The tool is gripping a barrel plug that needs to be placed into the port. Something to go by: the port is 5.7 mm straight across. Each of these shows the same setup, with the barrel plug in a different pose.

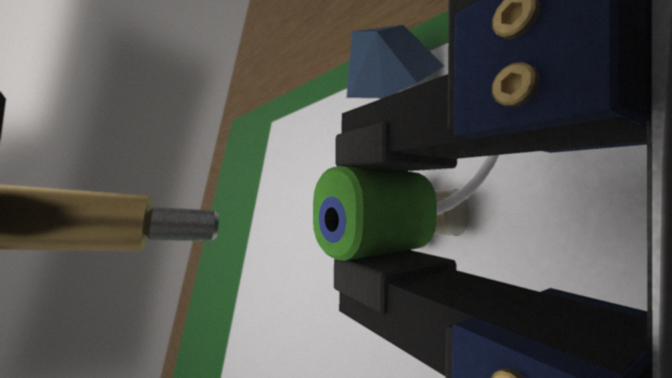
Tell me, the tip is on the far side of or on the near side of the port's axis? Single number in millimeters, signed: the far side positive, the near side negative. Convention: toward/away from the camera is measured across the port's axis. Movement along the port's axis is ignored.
0.1

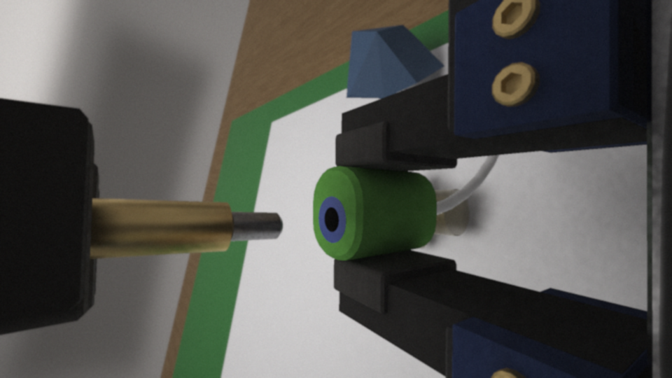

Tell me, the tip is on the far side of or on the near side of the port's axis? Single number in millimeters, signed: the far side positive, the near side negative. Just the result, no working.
1.1

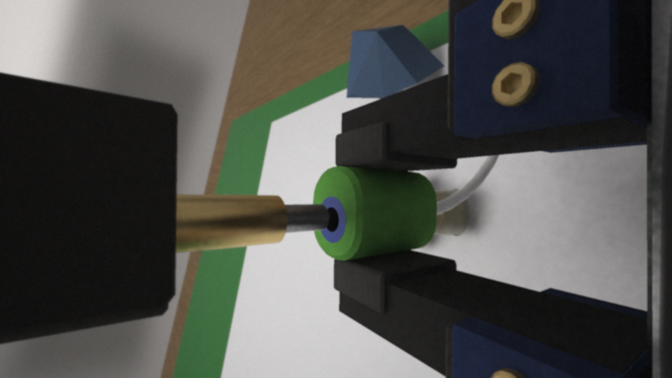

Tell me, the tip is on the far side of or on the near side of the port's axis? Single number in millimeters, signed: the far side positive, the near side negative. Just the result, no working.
-4.1

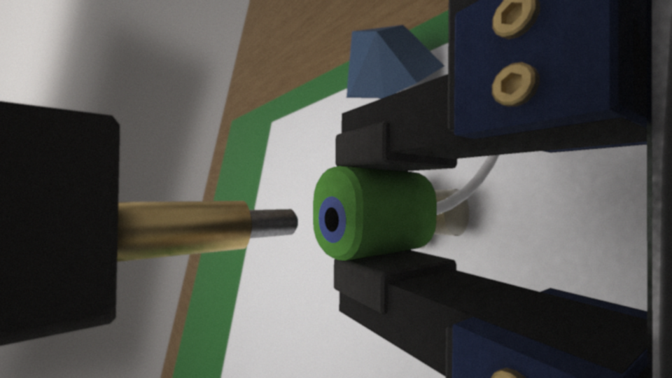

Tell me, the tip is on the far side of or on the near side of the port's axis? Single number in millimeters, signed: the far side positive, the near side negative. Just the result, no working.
0.0
